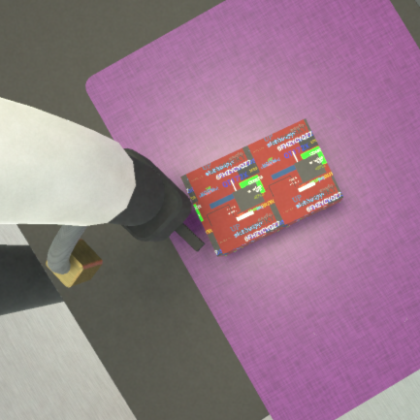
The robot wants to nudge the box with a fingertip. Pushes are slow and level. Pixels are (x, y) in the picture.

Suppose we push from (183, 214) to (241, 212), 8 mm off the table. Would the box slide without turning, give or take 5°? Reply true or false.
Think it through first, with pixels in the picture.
In the picture, it goes mostly right.
The center of mass is at (263, 189).
The push's line passes below the center of mass.
Pushing right, below the center of mass, turns it counterclockwise.
Answer: false
